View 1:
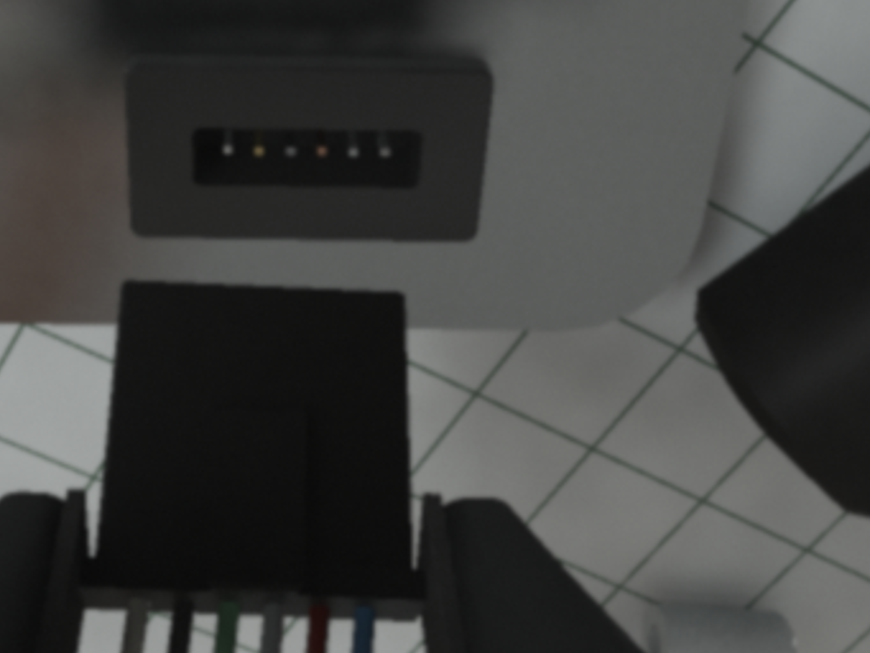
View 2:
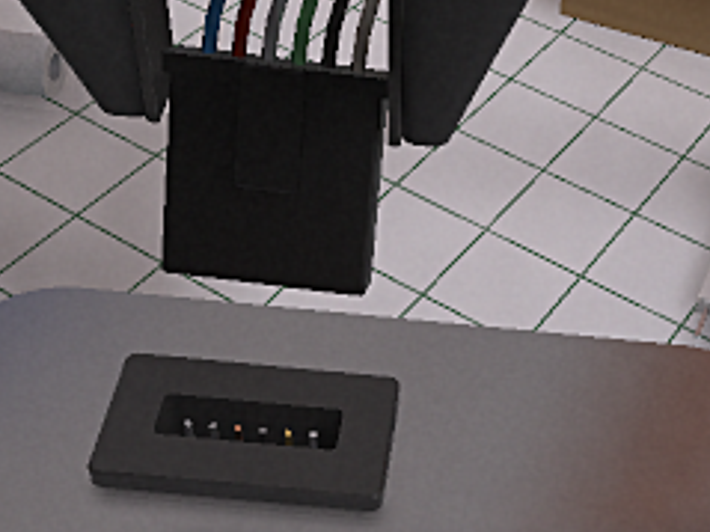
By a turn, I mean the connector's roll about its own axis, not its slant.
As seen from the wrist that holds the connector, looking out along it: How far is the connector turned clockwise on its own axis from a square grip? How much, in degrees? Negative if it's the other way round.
1.5
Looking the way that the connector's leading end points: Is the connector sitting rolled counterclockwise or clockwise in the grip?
Clockwise
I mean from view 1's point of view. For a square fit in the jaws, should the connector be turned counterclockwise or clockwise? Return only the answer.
Counterclockwise
